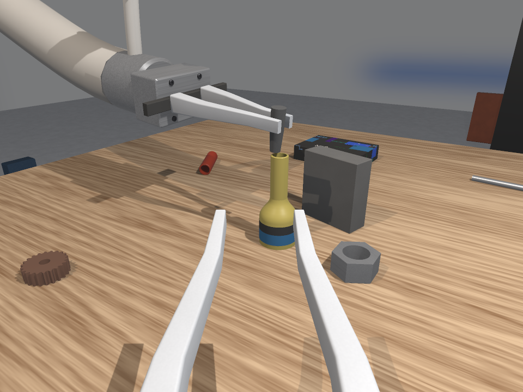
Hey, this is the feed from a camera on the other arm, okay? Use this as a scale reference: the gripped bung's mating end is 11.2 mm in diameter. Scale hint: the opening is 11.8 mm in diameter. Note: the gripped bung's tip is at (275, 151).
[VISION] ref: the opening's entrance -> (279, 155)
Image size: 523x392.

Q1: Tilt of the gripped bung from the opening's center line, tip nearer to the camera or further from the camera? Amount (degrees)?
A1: Further, 6 degrees

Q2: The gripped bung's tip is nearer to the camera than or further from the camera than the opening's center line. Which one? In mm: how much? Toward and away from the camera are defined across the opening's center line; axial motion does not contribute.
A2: Unclear from this view: somewhere between 5.0 mm nearer and 7.0 mm further. I'd look again from closer, or from another side.

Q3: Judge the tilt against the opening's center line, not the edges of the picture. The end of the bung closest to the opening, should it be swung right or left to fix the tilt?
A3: It should be swung right.

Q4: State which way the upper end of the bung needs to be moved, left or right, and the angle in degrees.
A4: Left, 4 degrees

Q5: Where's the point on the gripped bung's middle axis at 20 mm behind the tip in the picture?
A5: (277, 127)

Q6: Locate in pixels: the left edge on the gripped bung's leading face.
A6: (269, 150)

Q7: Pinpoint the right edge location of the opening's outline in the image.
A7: (286, 155)

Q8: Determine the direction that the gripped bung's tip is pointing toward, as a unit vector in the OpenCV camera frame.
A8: [-0.06, 0.87, 0.49]

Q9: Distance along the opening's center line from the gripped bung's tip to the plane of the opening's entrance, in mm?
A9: 2.9 mm

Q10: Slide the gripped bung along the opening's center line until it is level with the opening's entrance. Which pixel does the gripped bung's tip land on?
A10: (275, 154)

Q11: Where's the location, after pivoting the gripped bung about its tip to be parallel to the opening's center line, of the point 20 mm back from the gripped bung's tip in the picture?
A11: (275, 126)

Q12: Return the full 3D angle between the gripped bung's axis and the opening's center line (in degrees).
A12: 7 degrees
